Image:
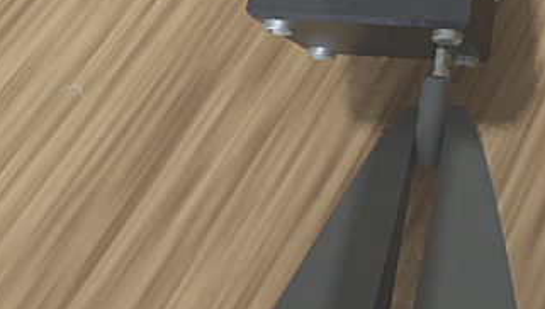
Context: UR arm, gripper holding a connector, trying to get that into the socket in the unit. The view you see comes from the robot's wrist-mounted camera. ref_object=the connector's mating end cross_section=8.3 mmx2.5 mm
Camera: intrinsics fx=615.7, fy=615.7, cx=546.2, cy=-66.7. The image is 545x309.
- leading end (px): (444, 51)
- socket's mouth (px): (445, 46)
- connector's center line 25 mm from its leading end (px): (429, 162)
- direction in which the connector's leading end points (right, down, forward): [0.07, -0.91, 0.40]
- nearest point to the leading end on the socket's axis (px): (444, 51)
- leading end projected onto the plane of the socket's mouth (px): (445, 46)
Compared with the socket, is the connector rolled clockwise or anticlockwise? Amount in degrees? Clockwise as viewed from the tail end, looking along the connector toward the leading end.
0 deg
